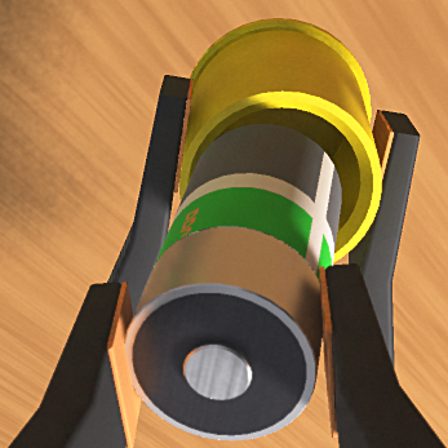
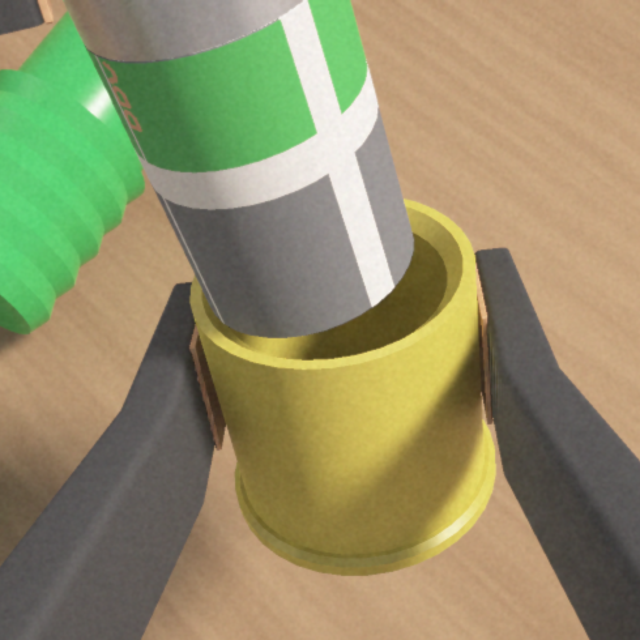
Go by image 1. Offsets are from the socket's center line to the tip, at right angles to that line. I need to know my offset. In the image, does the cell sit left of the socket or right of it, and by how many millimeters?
Left of it, 2.4 mm
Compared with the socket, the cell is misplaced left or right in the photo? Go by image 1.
Left
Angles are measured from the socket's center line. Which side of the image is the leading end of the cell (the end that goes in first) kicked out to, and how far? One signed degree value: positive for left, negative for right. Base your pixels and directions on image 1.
-7.9°
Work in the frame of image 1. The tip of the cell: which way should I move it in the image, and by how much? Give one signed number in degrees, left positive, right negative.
7.9°
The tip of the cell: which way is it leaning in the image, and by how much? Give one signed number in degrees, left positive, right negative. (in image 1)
-7.9°
